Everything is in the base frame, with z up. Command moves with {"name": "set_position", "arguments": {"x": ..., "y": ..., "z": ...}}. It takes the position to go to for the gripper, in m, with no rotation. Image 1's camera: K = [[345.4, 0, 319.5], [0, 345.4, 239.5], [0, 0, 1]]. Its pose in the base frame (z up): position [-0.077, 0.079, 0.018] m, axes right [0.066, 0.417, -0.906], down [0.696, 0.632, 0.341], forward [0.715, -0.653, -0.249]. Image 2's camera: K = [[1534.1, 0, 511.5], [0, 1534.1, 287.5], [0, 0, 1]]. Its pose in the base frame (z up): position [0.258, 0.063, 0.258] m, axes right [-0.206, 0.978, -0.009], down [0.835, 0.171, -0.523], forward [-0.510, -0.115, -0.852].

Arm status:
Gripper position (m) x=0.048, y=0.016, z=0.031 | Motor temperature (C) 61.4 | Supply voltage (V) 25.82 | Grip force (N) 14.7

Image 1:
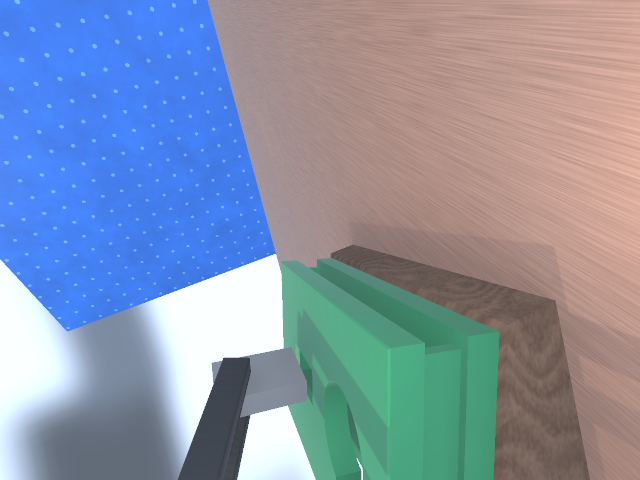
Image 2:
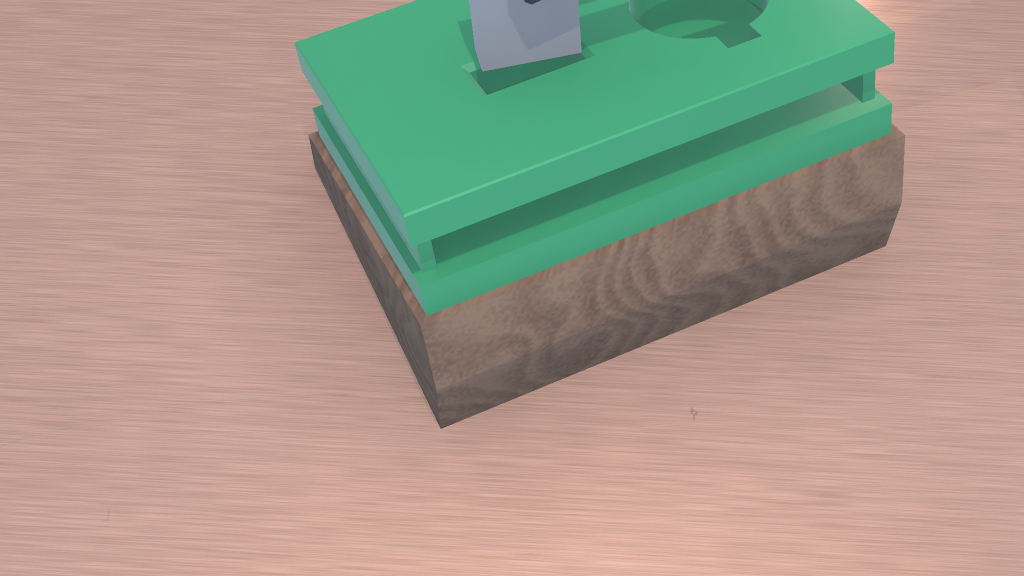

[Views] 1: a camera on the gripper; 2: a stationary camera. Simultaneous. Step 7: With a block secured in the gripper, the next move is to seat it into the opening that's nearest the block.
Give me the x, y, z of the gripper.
x=0.048, y=0.016, z=0.031

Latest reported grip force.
14.7 N
